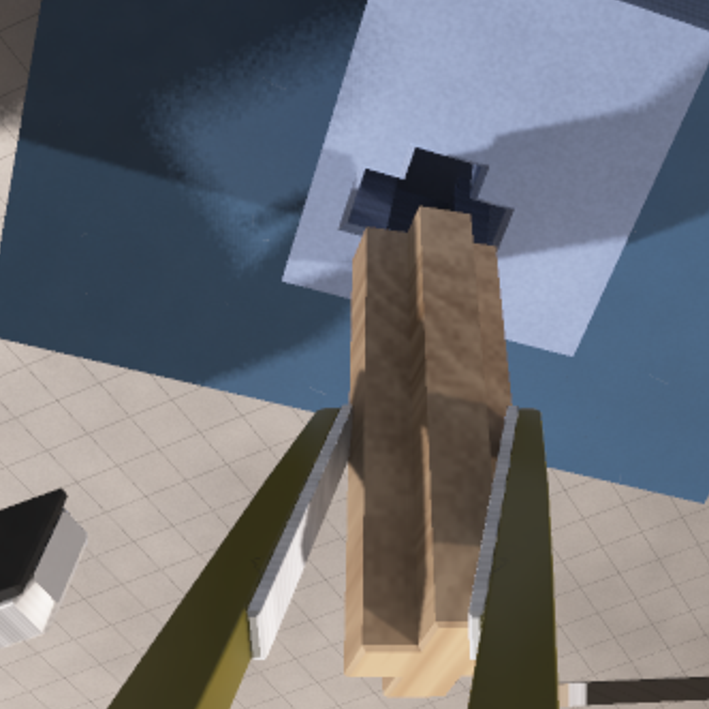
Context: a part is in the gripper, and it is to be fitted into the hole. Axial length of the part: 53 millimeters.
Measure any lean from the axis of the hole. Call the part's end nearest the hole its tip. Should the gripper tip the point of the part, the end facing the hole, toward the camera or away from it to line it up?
Away from it
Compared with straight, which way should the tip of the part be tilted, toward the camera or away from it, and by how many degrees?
Away from the camera, 15°
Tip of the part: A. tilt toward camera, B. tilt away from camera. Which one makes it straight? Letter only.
B
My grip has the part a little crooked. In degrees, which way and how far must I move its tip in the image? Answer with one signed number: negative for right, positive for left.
-9°
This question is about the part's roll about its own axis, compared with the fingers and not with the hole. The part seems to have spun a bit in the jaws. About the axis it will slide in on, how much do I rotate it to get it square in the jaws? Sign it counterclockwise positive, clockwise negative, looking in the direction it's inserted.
24°
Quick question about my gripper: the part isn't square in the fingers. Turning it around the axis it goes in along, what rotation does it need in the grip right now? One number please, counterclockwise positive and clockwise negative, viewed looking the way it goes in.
24°
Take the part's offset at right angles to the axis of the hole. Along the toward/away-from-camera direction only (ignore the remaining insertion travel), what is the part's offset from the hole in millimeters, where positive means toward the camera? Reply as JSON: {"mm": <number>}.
{"mm": -0.6}
